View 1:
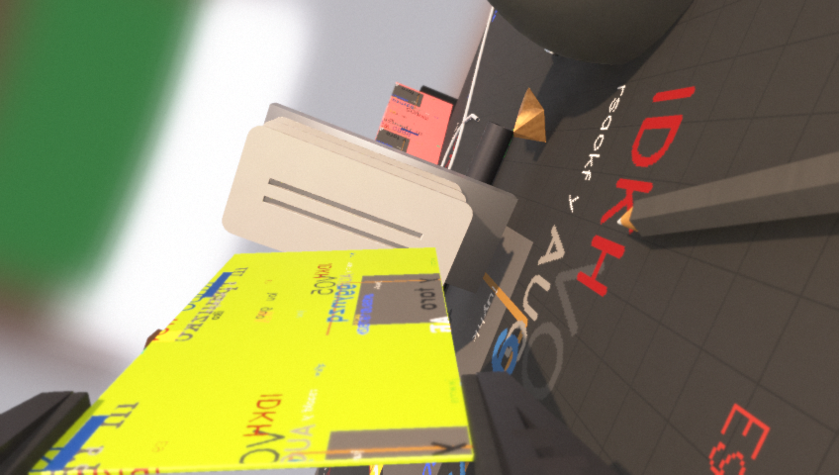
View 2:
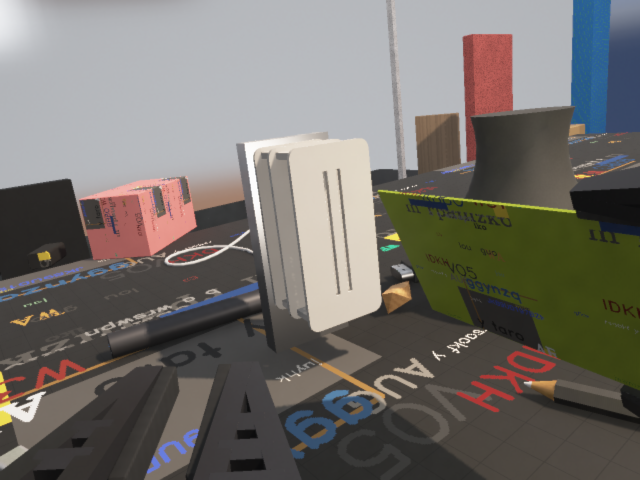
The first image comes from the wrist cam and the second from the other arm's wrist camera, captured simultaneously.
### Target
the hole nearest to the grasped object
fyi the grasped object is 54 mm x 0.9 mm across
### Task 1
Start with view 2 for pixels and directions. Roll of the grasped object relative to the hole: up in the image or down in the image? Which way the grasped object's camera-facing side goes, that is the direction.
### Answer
down

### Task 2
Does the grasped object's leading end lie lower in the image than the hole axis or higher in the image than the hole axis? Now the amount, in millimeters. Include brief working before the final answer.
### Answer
Tip at (407, 253), hole at (344, 232)
Gap along the axis ≈ 42.3 mm
Pushed straight in, it lands at (342, 234)
Its miss has a component of 3.1 px down in the image
Scale that way ≈ 2.3 px/mm
Offset = 3.1 / 2.3 = 1.3 mm
Answer: 1.3 mm lower

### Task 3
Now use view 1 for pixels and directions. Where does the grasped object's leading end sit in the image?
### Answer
(335, 251)

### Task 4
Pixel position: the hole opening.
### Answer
(347, 209)

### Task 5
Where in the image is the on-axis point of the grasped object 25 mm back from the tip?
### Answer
(322, 285)

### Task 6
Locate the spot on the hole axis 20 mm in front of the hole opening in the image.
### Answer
(341, 225)

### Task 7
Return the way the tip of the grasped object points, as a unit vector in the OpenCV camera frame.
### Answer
[-0.03, -0.28, 0.96]

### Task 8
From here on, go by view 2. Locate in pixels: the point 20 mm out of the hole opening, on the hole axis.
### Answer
(371, 239)

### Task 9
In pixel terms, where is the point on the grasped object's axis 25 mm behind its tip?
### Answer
(459, 267)

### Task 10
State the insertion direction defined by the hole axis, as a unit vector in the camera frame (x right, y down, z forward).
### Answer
[-0.51, -0.17, 0.84]

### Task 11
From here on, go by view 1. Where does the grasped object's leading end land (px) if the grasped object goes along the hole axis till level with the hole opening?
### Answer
(348, 213)
